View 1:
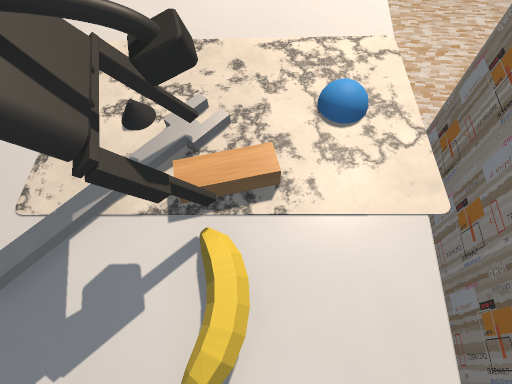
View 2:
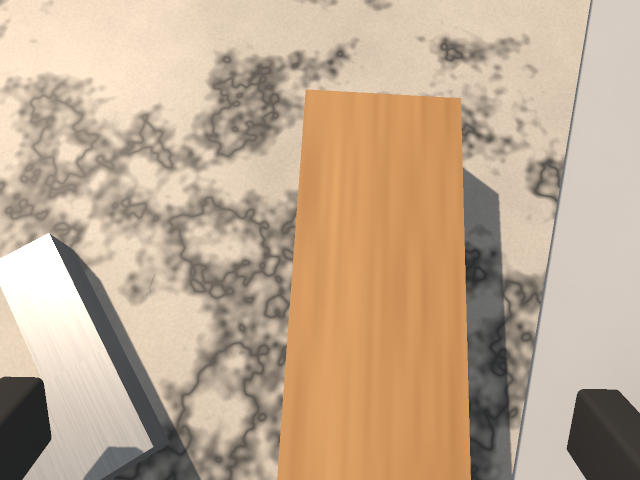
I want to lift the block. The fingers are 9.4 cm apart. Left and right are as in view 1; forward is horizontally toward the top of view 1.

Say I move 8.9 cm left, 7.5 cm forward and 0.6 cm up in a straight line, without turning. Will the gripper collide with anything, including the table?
No.
